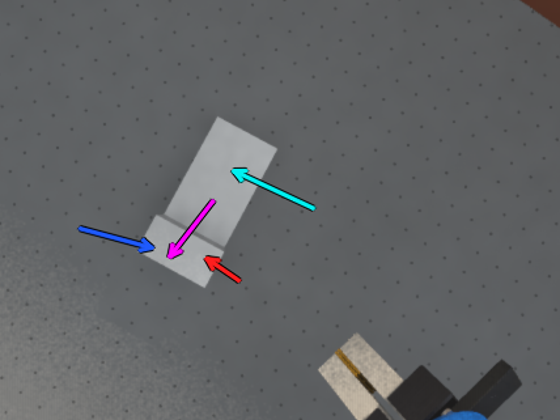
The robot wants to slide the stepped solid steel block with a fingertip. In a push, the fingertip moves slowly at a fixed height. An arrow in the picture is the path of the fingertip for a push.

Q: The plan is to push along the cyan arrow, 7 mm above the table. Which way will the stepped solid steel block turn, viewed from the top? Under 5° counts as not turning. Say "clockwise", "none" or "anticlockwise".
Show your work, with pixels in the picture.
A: The push goes from (313, 208) to (234, 171).
In the picture, it goes mostly left.
The center of mass is at (199, 220).
The push's line passes above the center of mass.
Pushing left, above the center of mass, turns it counterclockwise.
Answer: anticlockwise
